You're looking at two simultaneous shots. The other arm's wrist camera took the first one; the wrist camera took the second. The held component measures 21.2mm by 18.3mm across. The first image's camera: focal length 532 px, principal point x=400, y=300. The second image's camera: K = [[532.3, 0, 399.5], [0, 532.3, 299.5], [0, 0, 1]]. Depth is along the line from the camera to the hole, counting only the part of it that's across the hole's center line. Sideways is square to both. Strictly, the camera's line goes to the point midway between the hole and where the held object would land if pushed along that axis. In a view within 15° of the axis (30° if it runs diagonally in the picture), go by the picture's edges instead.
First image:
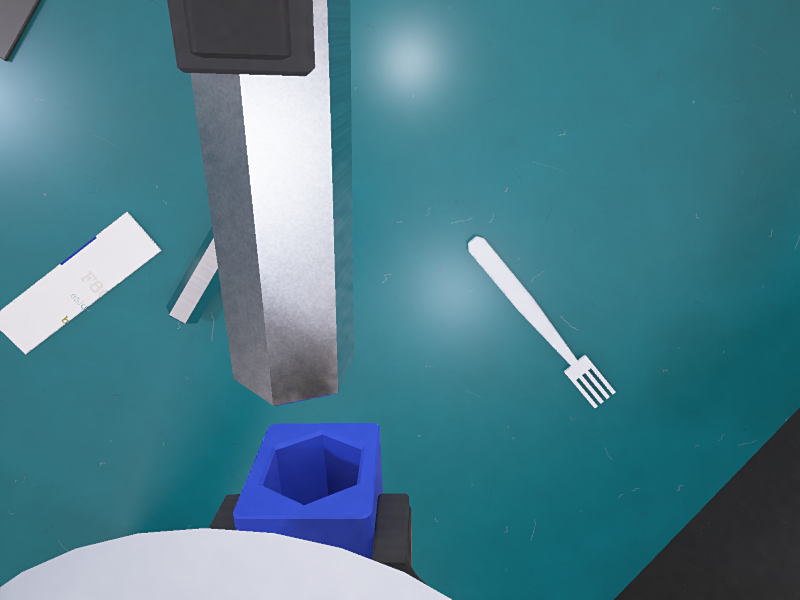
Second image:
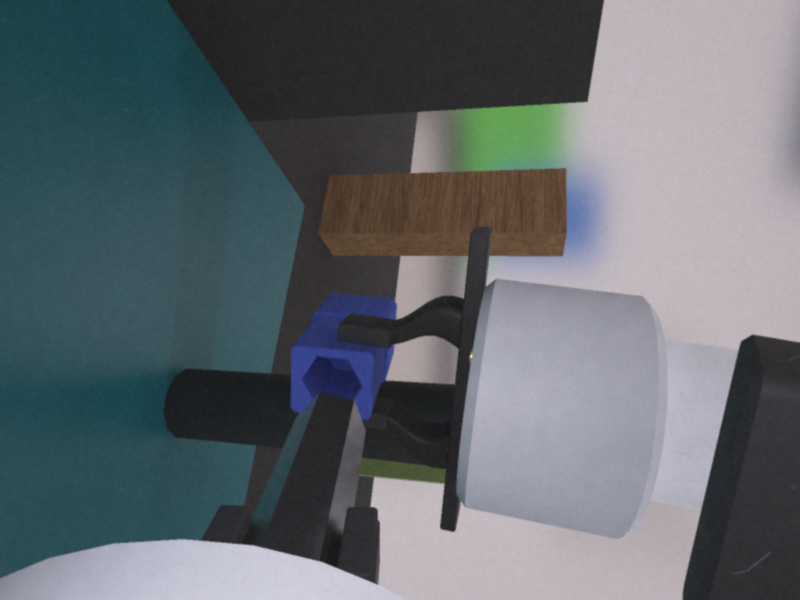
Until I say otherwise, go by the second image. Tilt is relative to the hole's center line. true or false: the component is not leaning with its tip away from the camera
false
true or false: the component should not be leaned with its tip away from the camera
true
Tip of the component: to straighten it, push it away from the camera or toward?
Toward
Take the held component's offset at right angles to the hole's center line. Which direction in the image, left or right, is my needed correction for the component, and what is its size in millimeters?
Left, 6 mm
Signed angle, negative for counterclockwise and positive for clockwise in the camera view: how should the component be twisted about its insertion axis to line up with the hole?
-9°
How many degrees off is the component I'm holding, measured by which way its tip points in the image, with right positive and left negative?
-4°
